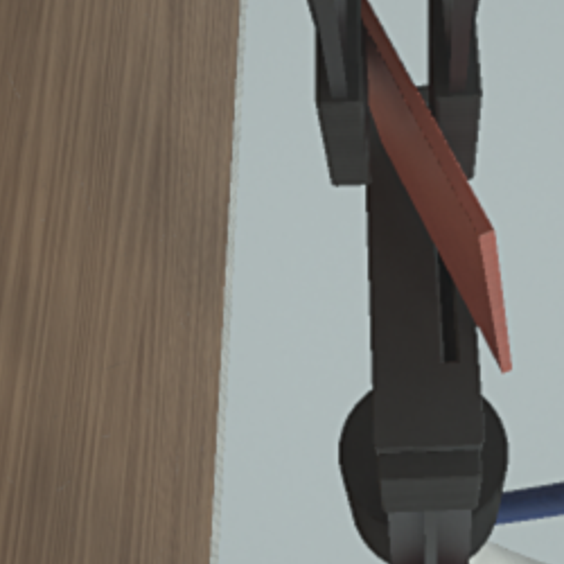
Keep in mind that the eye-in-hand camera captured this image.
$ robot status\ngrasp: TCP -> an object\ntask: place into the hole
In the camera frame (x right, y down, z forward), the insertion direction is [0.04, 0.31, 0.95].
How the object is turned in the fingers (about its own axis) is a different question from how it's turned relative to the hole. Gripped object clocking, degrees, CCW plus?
+22°
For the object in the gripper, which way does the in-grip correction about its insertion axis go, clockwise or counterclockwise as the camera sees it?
clockwise
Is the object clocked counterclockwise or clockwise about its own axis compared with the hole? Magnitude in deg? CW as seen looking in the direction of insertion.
counterclockwise, 22 deg
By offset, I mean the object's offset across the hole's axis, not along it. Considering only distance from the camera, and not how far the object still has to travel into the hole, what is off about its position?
It is too close to the camera
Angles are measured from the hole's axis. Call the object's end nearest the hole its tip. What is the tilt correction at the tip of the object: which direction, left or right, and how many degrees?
Left, 7°
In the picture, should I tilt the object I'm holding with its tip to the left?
Yes
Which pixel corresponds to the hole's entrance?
[442, 226]
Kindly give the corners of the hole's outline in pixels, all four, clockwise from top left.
[429, 105], [441, 104], [457, 360], [443, 360]
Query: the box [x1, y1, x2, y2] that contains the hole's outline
[429, 104, 457, 360]
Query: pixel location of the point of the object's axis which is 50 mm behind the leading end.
[416, 149]
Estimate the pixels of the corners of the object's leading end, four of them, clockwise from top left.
[382, 144], [391, 139], [511, 368], [501, 373]
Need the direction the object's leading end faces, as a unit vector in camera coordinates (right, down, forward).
[0.16, 0.30, 0.94]
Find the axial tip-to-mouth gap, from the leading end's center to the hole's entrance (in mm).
2.1 mm
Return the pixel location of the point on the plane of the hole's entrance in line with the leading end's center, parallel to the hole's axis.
[443, 253]
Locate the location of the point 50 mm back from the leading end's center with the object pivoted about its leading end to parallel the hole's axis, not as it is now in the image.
[450, 146]
